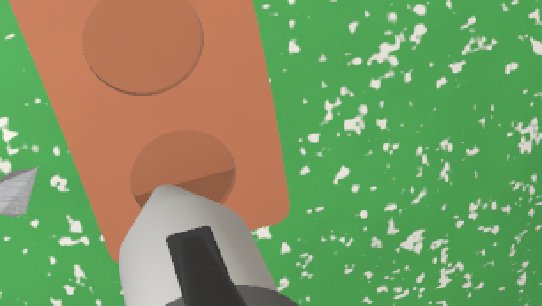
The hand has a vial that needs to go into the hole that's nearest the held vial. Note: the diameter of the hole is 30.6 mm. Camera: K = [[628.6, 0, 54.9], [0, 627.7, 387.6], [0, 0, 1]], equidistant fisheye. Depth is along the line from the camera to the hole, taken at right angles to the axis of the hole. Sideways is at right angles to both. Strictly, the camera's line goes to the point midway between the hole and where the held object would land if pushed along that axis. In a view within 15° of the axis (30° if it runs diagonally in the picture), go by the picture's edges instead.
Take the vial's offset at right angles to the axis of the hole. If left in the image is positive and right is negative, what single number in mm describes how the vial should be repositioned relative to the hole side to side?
-6.1 mm
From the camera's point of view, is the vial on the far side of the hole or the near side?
The near side
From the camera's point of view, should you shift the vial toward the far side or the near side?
The far side
